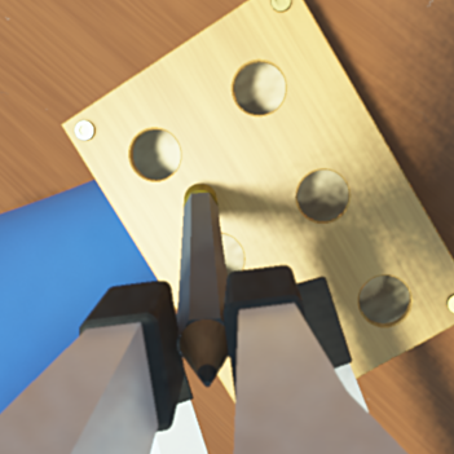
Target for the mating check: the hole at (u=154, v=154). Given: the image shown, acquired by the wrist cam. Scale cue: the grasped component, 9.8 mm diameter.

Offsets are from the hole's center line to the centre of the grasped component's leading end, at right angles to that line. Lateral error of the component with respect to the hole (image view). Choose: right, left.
Right
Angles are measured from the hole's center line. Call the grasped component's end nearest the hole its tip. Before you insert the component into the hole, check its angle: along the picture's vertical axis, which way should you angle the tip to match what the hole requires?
Down
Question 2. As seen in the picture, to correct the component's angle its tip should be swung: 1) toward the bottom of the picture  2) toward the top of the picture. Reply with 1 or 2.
1
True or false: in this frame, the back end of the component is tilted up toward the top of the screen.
False
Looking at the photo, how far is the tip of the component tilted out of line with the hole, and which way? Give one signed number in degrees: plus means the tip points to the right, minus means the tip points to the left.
-9.2°
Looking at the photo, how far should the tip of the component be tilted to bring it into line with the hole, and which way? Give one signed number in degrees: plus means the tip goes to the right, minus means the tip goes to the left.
9.2°
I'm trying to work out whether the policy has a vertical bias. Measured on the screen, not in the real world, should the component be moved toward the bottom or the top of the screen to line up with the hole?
Top
